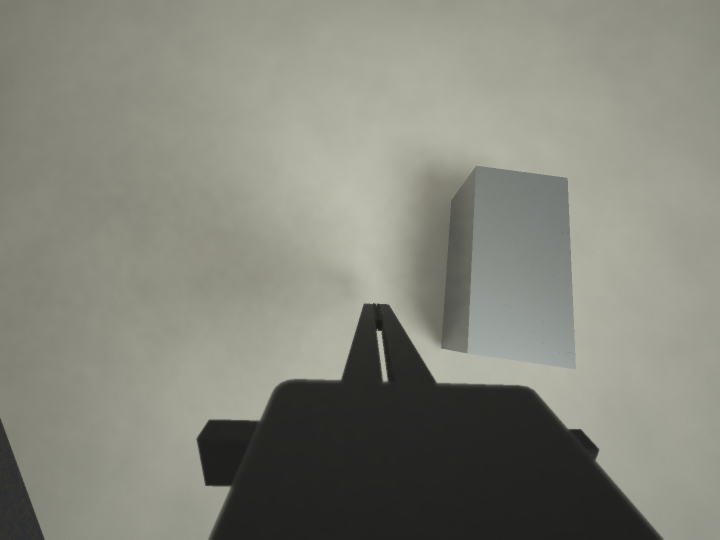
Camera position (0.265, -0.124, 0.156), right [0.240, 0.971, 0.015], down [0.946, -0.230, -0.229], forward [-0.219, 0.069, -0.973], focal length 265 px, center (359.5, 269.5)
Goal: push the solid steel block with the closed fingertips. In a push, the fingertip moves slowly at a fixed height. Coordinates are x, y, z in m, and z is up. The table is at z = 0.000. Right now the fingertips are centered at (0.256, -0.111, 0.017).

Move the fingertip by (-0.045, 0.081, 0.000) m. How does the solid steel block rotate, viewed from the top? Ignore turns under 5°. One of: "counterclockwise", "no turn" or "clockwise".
clockwise
